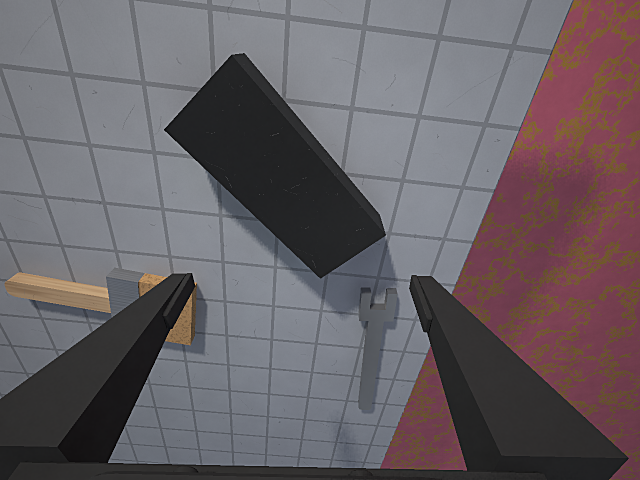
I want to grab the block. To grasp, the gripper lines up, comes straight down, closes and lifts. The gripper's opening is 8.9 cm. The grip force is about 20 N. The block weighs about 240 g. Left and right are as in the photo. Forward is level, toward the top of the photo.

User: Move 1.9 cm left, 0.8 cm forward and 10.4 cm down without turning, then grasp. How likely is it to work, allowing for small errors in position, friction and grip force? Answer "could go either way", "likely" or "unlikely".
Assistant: could go either way
